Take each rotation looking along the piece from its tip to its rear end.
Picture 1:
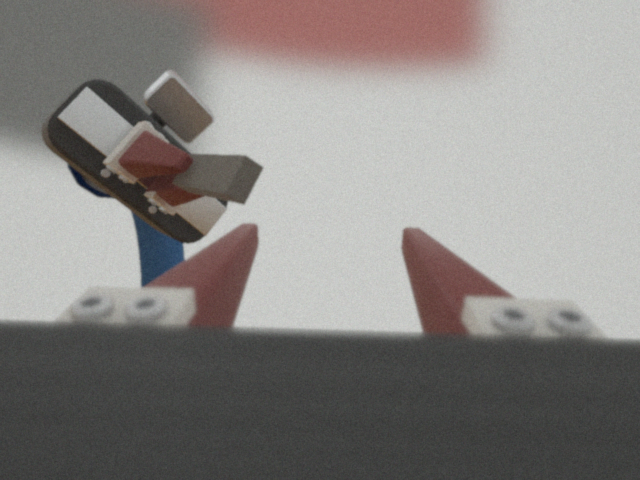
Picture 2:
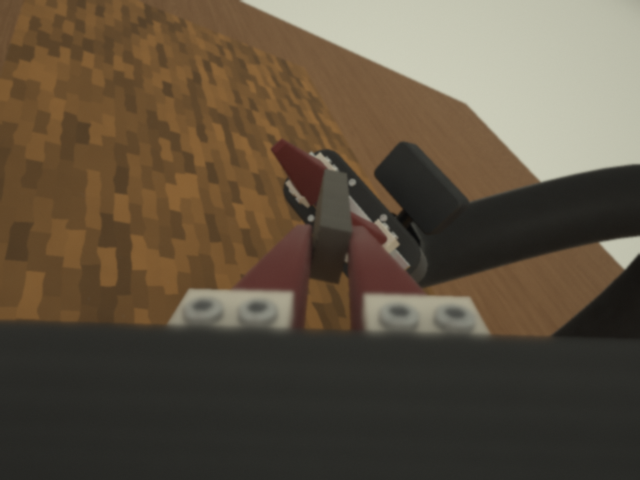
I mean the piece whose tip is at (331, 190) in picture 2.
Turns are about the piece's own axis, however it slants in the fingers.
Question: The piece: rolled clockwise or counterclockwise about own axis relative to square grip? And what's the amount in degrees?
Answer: Counterclockwise, 11°
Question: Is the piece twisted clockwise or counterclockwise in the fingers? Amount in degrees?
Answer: Counterclockwise, 11°
